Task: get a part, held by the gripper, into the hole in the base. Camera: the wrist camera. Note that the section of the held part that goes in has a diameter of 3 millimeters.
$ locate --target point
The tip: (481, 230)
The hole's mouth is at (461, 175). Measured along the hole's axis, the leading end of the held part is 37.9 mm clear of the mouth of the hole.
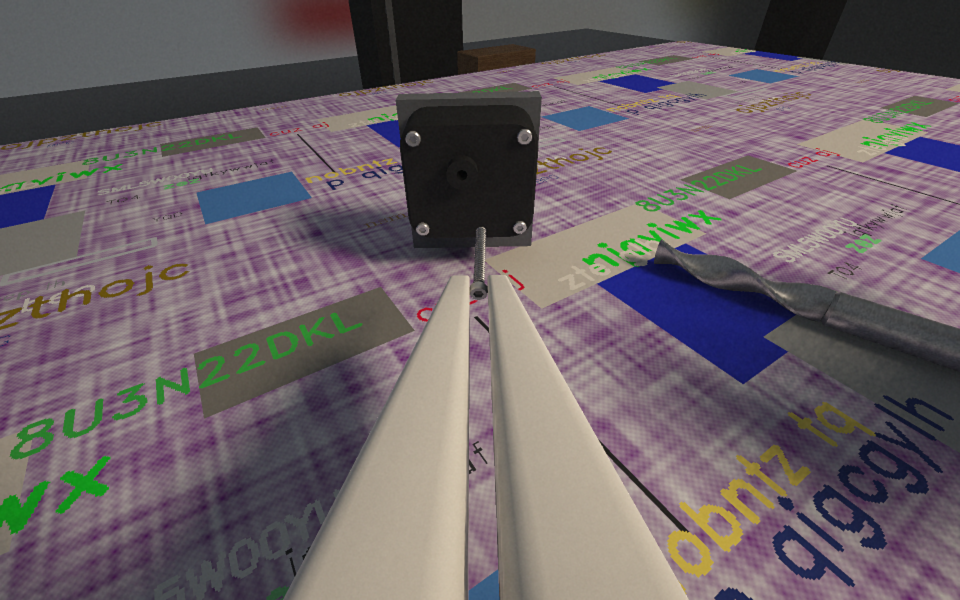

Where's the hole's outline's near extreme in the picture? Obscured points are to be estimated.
(461, 170)
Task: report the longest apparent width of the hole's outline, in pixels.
11 px
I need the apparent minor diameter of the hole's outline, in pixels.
10 px
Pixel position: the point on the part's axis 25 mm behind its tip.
(478, 288)
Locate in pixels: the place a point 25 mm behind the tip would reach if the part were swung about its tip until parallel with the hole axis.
(482, 280)
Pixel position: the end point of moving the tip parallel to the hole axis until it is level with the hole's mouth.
(479, 178)
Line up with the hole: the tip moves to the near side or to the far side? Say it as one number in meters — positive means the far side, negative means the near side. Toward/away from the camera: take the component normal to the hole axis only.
-0.001
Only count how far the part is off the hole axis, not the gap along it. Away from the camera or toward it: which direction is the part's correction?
Toward the camera.
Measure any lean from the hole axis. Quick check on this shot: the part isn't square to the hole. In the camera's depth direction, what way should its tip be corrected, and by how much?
Away from the camera, 6.0°
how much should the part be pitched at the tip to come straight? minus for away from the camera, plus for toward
-6.0°
